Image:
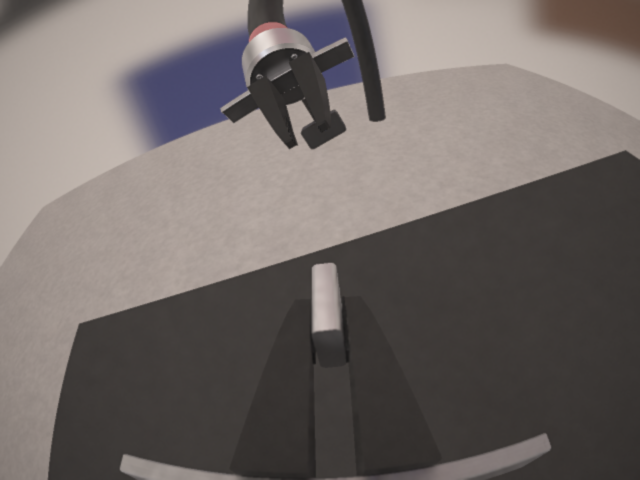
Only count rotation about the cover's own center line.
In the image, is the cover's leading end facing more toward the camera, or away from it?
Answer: Away
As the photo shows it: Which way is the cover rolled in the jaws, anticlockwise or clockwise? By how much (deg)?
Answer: Anticlockwise, 5 deg
